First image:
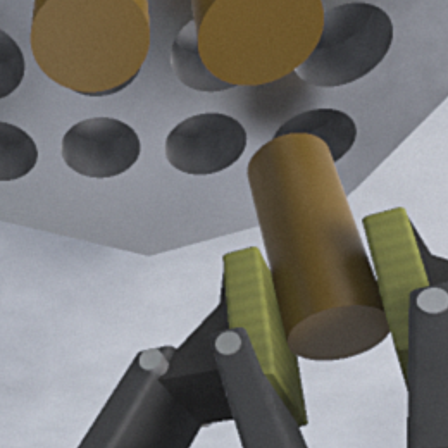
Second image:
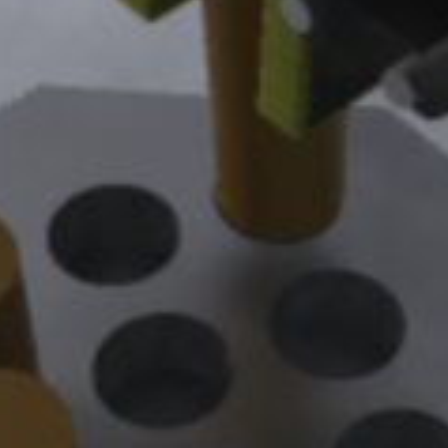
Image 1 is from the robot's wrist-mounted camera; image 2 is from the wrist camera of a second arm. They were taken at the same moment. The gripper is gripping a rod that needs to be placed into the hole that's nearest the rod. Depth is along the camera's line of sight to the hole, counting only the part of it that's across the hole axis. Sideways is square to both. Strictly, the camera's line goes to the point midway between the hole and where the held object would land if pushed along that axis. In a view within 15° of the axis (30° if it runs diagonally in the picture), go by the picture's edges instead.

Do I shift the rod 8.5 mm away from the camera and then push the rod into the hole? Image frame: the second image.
Not yet. Tilt the rod's back end 3° right, pivoting on its tip. Then make that move, and push it straight in.
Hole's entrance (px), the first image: x=312, y=141
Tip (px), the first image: x=287, y=165
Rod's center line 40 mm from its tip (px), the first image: x=329, y=304
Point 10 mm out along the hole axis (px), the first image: x=320, y=170
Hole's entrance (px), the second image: x=278, y=194
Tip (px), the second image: x=281, y=189
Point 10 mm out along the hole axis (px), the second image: x=280, y=148
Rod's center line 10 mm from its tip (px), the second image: x=279, y=139
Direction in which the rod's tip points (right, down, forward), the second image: [0.01, 0.59, 0.81]
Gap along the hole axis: 10.6 mm
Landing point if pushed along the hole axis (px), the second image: x=279, y=237
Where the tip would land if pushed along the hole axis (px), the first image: x=280, y=134
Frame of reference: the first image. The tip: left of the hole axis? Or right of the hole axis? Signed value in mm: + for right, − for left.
-6.5
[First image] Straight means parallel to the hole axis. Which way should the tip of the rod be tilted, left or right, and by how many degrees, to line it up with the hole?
Right, 2 degrees
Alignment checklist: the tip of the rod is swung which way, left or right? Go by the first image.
left
